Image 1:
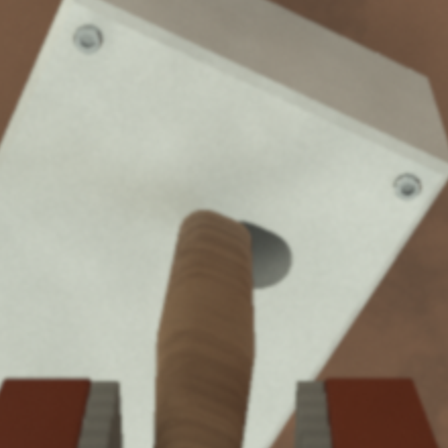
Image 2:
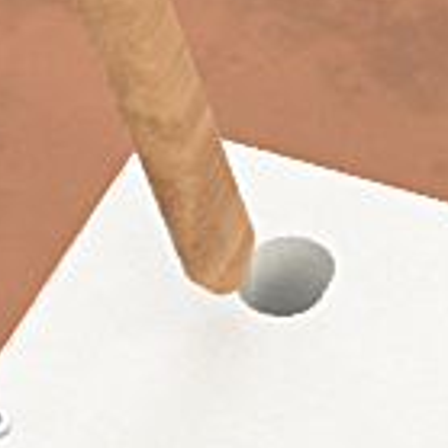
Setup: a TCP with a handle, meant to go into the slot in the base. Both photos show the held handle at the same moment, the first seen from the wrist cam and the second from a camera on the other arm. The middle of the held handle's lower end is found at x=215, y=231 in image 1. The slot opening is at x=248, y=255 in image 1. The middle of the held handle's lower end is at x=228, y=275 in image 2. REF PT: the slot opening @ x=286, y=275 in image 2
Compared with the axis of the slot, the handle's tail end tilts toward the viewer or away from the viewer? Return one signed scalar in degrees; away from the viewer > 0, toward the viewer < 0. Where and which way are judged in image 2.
1

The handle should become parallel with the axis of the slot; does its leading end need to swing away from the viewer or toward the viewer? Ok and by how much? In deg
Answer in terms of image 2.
1° away

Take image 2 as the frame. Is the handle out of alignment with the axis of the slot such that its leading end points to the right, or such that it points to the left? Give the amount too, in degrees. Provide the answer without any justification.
15° right

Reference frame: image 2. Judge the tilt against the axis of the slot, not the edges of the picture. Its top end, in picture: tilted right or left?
left

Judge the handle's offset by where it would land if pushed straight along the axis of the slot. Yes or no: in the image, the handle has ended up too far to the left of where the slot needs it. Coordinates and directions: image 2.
Yes

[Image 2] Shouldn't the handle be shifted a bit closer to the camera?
No

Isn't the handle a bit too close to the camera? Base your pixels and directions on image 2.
Yes

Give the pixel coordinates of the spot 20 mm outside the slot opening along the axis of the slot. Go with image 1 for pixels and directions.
x=243, y=330

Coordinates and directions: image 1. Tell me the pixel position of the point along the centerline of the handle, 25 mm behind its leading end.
x=211, y=285

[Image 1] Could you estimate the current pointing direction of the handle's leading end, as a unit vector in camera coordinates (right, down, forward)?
[0.00, -0.20, 0.98]

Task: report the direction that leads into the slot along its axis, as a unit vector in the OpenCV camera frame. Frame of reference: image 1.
[0.04, -0.44, 0.90]

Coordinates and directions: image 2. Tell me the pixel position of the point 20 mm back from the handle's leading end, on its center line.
x=183, y=157

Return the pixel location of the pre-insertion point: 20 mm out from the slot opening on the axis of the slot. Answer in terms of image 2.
x=288, y=158

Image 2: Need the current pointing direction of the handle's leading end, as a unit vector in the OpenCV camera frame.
[0.31, 0.63, 0.71]

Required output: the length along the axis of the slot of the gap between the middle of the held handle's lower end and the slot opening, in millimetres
5

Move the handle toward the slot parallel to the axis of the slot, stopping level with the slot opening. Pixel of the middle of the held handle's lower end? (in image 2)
x=228, y=305

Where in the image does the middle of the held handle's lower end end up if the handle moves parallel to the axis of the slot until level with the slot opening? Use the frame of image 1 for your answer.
x=217, y=214
